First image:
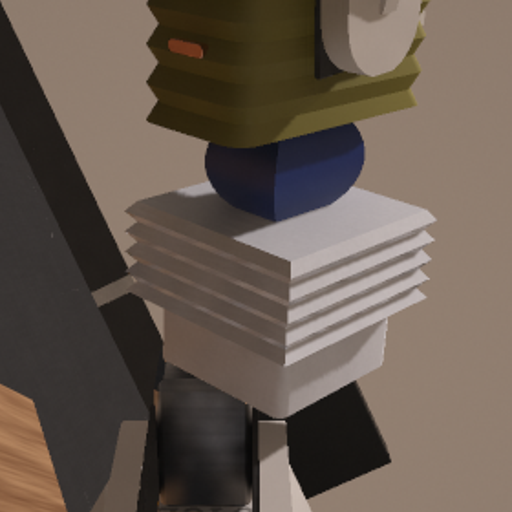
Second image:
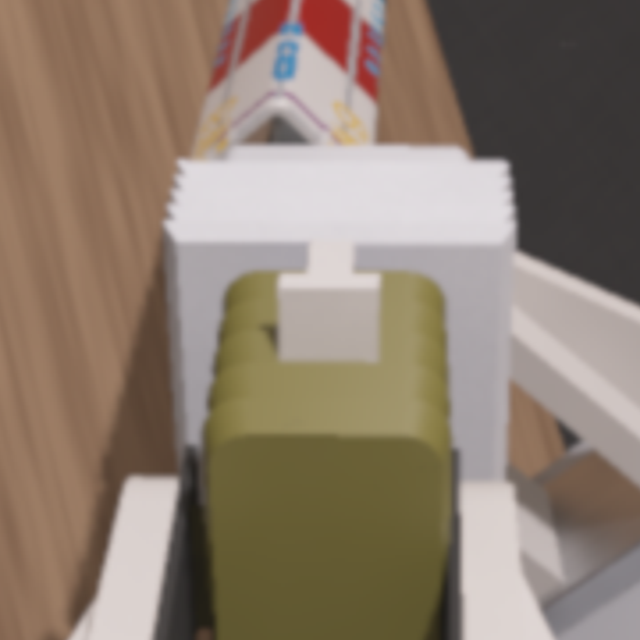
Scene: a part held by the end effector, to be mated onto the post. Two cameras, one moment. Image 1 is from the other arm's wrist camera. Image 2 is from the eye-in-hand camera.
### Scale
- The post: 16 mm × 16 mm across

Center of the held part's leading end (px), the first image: (273, 361)
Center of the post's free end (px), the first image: (204, 359)
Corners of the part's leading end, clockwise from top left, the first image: (157, 358), (267, 311), (387, 364), (279, 422)
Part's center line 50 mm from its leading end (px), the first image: (292, 55)
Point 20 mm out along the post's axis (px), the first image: (201, 249)
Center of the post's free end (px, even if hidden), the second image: (260, 294)
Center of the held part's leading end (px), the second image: (346, 253)
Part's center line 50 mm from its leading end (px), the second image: (333, 520)
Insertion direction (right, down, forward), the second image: [0.03, -0.52, 0.85]
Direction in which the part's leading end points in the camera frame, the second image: [0.01, -0.48, 0.88]
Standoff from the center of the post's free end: 1 mm
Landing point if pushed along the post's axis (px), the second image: (347, 249)
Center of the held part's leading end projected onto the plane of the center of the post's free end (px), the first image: (273, 366)
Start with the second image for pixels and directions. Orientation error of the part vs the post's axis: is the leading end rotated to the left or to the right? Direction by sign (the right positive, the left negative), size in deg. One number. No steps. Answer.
-1
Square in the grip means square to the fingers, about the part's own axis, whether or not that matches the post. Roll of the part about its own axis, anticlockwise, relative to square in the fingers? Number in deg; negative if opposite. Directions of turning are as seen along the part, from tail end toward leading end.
0
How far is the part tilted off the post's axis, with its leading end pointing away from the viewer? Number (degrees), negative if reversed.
3
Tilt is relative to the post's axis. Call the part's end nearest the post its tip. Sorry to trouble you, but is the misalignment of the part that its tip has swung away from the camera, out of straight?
Yes
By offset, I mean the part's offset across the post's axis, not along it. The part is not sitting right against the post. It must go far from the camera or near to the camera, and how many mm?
Far from the camera, by 7 mm.
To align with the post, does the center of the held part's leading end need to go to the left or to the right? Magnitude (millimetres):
Left, 9 mm
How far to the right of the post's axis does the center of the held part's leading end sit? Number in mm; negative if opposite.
9
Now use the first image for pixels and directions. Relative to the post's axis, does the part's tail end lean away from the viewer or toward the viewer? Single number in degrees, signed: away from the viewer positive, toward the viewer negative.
1
